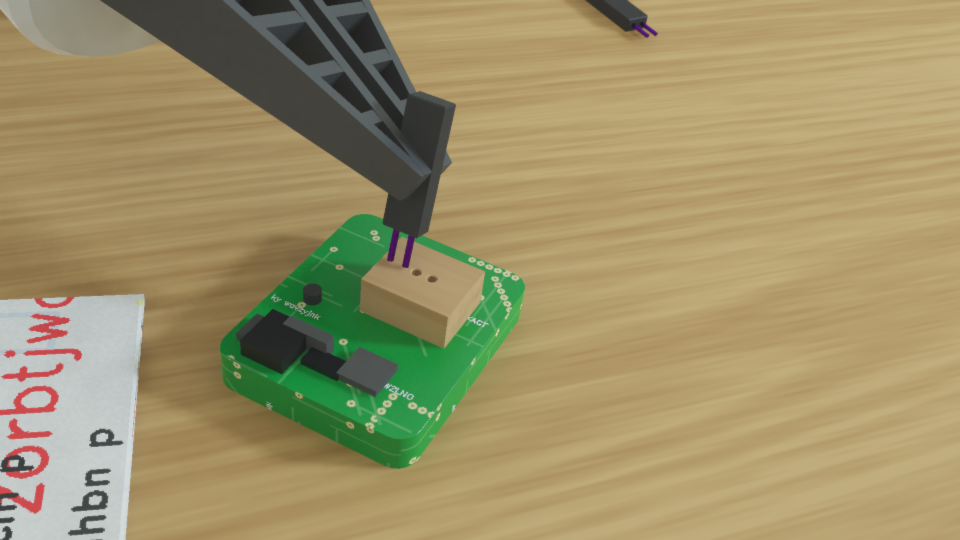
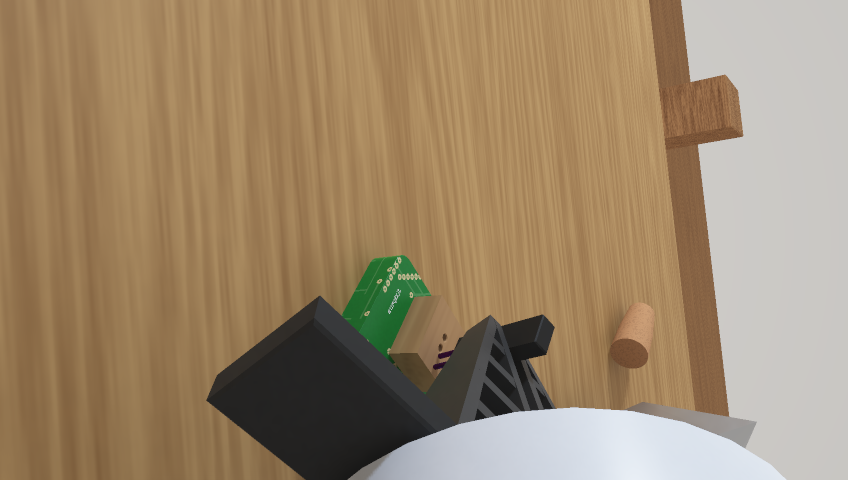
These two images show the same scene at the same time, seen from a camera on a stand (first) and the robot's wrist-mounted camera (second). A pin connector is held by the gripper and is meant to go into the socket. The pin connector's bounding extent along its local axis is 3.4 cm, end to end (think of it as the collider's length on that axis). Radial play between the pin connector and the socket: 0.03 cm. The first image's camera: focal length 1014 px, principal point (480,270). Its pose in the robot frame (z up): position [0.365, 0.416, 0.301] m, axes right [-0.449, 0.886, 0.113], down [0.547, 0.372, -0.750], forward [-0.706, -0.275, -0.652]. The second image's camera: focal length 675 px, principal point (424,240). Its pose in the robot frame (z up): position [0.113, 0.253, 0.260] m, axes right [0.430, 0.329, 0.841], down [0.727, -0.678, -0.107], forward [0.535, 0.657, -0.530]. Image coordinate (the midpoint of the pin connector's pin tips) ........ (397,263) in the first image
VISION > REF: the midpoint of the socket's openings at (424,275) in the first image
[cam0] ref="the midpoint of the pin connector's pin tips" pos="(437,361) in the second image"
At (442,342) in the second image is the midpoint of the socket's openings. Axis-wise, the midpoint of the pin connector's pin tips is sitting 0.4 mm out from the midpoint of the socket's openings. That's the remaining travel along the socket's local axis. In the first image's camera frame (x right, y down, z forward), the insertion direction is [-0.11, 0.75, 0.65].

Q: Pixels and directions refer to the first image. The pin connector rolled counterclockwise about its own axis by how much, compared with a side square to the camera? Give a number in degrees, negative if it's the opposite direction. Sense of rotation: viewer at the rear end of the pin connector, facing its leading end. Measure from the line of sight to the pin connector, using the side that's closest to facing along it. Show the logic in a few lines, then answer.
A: Across its leading end, its midline runs from (387,259) to (408,267)
Square to the camera, that would run from (385,260) to (409,265)
So it's rolled about 25° clockwise
=> -25
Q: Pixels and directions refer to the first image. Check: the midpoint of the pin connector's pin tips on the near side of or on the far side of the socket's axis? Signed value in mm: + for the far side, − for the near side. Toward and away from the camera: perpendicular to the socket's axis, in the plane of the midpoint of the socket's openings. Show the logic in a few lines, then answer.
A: The first image: leading end at (397,263), socket at (424,275)
The second image: leading end at (437,361), socket at (442,342)
Let g be the gap along the axis, d the offset away from the first image's camera, and s the offset to the right in the first image
s ≈ -5.4 mm
In the first image it looks 1.8 mm out along the axis: 0.75 g + 0.66 d + 0.01 s = 1.8
In the second image it looks -1.6 mm out along the axis: 0.86 g - 0.5 d + 0.13 s = -1.6
Solving: g = 0.4 mm, d = 2.4 mm
=> +2.4
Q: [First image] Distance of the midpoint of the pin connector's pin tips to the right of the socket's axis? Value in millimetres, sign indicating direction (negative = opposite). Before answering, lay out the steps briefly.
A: Leading end at (397,263), socket at (424,275)
Gap along the axis ≈ 0.4 mm
Pushed straight in, it lands at (397,264)
Its miss has a component of 27.2 px left
Scale that way ≈ 5.04 px/mm
Offset = 27.2 / 5.04 = 5.4 mm
=> -5.4
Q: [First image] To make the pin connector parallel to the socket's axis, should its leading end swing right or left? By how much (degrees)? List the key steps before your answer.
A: Leading end at (397,263)
30 mm back along its center line: (427,121)
If it were straight, that would be at (407,137)
The difference has a component of 18.0 px right
At about 5.46 px/mm, that's 18.0 / 5.46 = 3.3 mm
Its rear end leans asin(3.3 / 30) = 6° that way, so its leading end points left
=> 6 degrees right
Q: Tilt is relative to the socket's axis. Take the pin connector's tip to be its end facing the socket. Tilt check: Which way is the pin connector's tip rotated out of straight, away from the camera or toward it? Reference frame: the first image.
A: The tip is rotated 16° toward the camera.
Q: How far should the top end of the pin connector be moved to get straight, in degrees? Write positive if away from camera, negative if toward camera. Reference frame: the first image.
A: -16°
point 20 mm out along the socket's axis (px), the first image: (432,194)
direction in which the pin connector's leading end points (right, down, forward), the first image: [-0.22, 0.88, 0.42]
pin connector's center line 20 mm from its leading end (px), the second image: (496,346)
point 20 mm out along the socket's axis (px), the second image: (513,340)
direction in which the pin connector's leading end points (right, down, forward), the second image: [-0.67, 0.30, 0.68]
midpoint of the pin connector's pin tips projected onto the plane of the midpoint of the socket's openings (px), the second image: (436,361)
